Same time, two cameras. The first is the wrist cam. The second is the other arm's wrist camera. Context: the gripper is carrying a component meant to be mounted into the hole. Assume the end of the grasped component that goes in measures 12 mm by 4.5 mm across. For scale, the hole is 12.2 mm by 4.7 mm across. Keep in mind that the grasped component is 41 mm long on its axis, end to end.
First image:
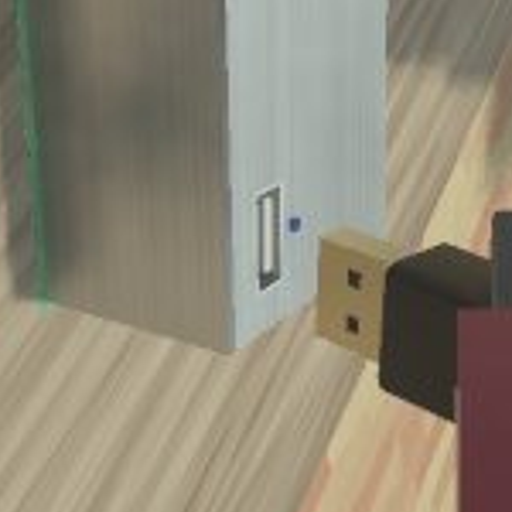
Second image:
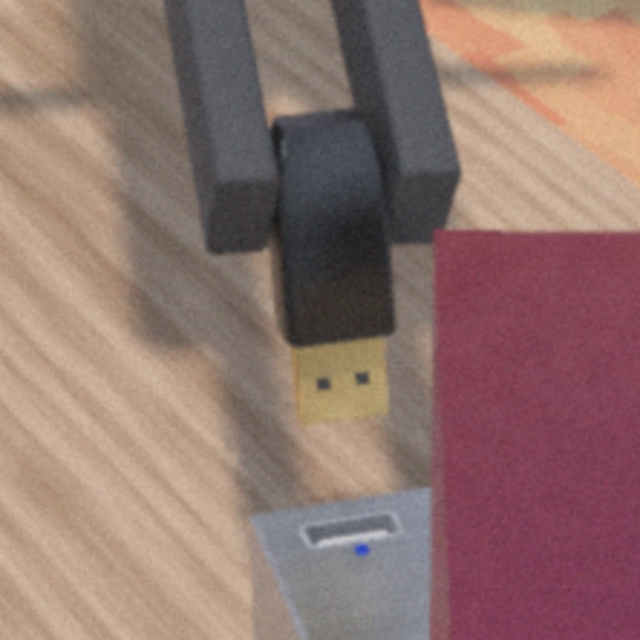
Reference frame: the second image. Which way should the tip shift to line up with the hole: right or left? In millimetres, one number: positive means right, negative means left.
1.2

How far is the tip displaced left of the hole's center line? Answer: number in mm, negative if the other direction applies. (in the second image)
1.2

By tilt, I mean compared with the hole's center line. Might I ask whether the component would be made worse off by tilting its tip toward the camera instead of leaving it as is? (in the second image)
Yes

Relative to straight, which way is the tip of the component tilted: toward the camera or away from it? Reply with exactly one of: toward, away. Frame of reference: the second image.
toward

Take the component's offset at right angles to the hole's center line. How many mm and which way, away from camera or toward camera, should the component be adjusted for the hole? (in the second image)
7.7 mm toward the camera.

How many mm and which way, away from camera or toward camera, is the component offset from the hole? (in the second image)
7.7 mm away from the camera.

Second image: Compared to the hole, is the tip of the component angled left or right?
Right.

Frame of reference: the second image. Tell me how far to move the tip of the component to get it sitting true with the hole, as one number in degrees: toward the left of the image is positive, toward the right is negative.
4.0°

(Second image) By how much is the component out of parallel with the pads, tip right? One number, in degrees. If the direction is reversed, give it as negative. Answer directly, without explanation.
4.2
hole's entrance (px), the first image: (269, 238)
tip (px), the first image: (329, 280)
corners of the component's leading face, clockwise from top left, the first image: (317, 235), (346, 225), (341, 323), (313, 335)
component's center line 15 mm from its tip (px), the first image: (432, 323)
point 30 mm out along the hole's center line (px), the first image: (492, 295)
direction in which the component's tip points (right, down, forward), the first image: [-0.78, -0.25, 0.57]
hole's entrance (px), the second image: (351, 529)
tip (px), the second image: (342, 415)
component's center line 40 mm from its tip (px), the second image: (319, 124)
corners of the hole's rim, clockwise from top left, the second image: (303, 527), (389, 513), (399, 532), (312, 546)
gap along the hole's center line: 13.6 mm
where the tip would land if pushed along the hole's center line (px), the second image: (342, 498)
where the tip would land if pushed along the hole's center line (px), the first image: (230, 254)
